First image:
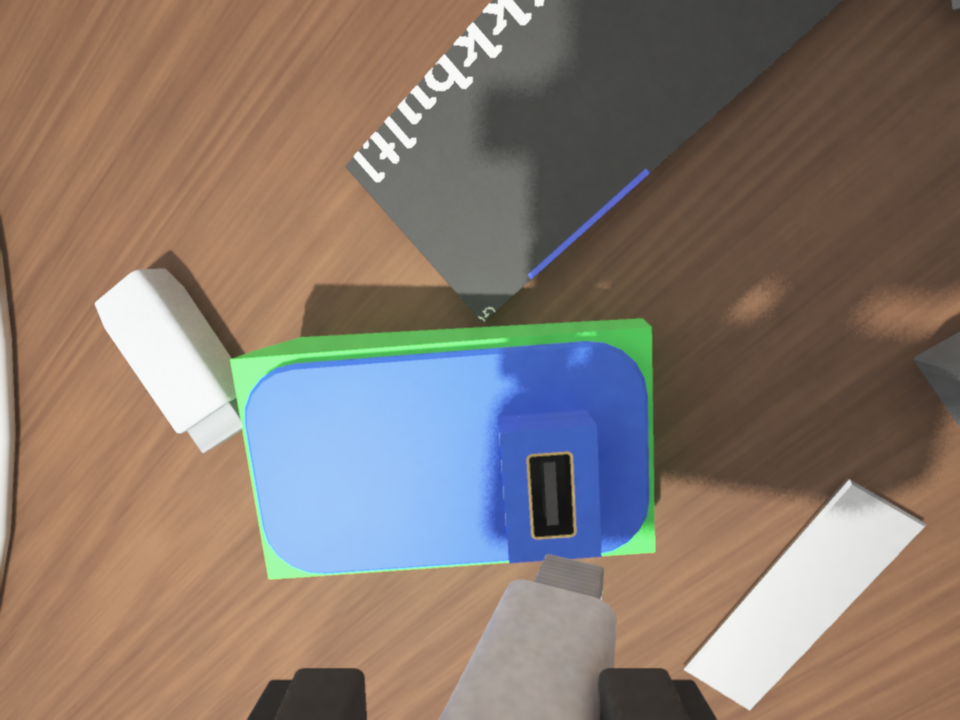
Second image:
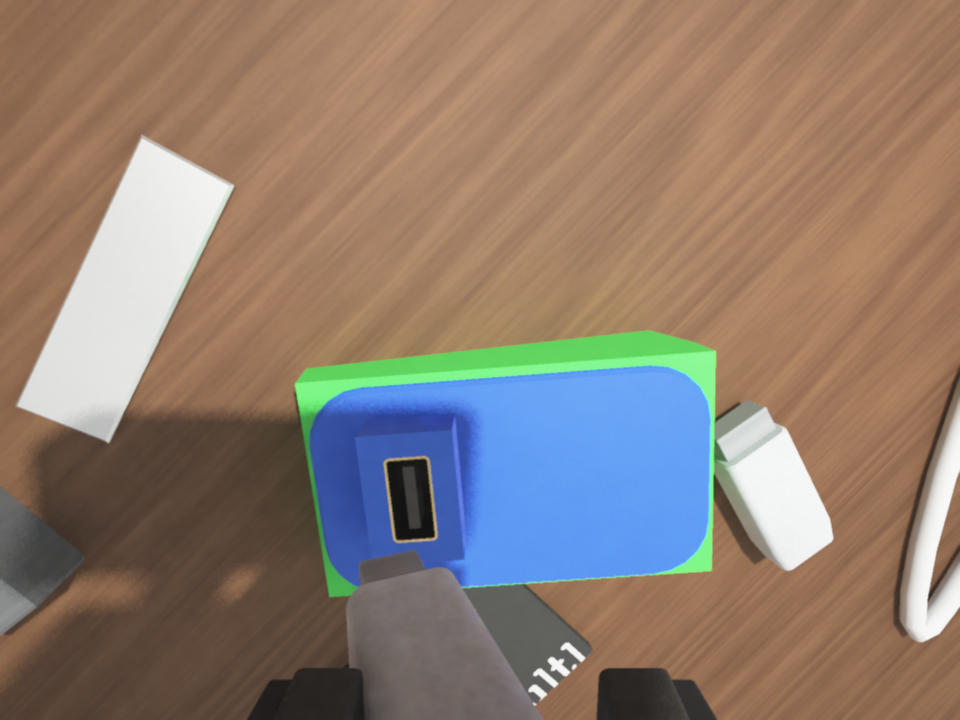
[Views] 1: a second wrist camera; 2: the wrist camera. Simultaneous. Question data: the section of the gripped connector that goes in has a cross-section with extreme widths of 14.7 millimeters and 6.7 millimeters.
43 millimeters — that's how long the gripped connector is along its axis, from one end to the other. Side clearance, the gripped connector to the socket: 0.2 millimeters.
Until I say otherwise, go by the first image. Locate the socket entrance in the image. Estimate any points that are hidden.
(551, 496)
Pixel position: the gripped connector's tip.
(572, 613)
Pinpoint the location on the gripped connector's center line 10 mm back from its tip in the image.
(551, 682)
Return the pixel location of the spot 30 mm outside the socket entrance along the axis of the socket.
(587, 614)
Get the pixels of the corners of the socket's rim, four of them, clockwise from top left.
(528, 456), (570, 453), (574, 534), (533, 537)
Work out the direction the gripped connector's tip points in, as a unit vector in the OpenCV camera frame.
[0.38, -0.23, 0.90]
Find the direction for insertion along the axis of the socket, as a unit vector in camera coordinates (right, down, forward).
[0.00, -0.19, 0.98]
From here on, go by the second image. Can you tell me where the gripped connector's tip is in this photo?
(390, 612)
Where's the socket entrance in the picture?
(411, 500)
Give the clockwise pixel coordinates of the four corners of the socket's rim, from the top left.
(385, 461), (427, 458), (435, 537), (395, 540)
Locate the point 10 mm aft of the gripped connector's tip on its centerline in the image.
(411, 672)
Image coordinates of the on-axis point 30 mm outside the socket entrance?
(376, 624)
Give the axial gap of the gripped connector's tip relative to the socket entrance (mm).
28.9 mm
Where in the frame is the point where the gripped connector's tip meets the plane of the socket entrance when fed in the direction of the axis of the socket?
(419, 496)
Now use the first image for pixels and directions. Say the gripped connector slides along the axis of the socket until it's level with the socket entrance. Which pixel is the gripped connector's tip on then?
(543, 499)
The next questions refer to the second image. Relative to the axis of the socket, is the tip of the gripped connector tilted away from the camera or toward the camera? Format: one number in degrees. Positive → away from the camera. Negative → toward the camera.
10
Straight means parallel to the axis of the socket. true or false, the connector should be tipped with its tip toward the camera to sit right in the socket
true
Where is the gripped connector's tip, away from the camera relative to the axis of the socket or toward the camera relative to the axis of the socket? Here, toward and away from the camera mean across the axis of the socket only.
toward
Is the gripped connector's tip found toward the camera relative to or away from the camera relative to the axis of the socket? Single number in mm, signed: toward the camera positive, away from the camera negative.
1.1
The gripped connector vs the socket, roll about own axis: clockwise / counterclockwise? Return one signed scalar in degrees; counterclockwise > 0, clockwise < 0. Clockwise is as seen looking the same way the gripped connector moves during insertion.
-4
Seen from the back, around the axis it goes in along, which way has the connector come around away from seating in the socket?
Clockwise
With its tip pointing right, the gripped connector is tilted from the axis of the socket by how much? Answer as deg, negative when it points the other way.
-20
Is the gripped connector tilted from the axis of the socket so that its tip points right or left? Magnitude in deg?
left, 20 degrees
